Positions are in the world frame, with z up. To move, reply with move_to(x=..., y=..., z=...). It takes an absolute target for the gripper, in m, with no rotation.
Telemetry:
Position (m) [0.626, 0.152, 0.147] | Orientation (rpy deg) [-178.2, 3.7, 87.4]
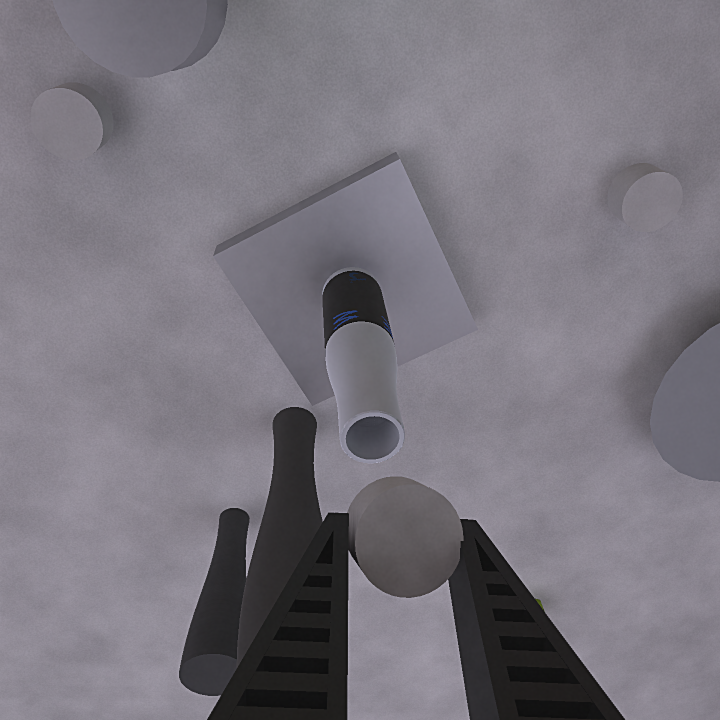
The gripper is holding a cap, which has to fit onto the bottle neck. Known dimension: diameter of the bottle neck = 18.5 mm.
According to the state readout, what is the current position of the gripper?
[0.626, 0.152, 0.147]

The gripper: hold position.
move_to(x=0.626, y=0.152, z=0.147)

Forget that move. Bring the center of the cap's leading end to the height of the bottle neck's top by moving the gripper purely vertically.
move_to(x=0.626, y=0.152, z=0.113)
